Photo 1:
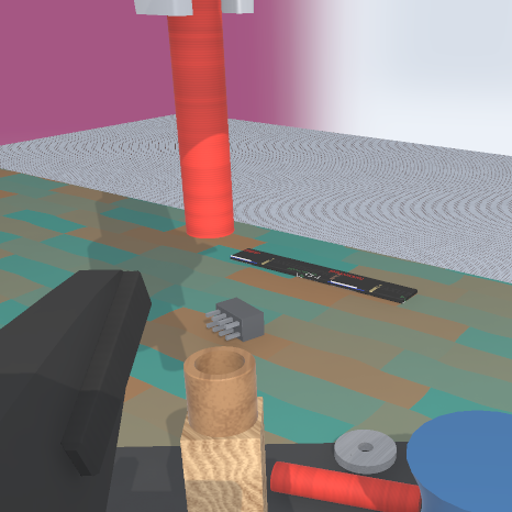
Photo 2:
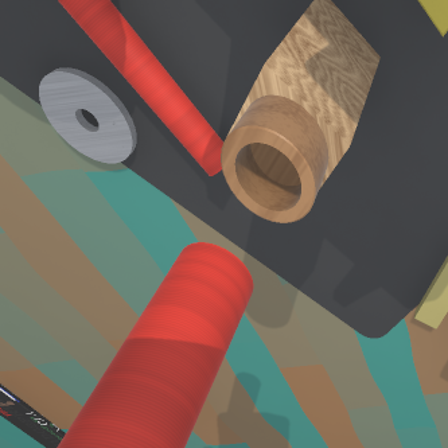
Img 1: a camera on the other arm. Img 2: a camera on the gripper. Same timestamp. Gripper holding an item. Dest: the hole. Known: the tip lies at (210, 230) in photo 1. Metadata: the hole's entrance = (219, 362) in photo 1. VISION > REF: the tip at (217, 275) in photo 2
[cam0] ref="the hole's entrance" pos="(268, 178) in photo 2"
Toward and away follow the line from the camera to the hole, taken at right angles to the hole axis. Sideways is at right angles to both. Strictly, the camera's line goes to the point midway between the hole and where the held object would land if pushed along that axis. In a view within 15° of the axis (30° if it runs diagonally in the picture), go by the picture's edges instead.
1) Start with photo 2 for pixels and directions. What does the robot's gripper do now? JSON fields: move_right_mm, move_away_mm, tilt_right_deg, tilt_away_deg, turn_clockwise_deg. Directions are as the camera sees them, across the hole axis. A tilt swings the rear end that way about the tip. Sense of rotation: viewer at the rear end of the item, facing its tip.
{"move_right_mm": 0.1, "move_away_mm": -0.1, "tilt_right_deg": 0, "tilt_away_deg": 0, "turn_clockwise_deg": 0}
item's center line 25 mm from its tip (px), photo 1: (204, 145)
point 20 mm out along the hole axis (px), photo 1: (215, 306)
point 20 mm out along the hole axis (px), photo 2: (248, 216)
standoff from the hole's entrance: 44.4 mm
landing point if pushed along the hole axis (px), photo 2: (268, 178)
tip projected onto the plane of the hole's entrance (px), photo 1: (219, 362)
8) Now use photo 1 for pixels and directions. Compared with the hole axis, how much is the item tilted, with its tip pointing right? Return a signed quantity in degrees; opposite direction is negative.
0.1
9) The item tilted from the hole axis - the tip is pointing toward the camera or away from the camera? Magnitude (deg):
away, 0.1°
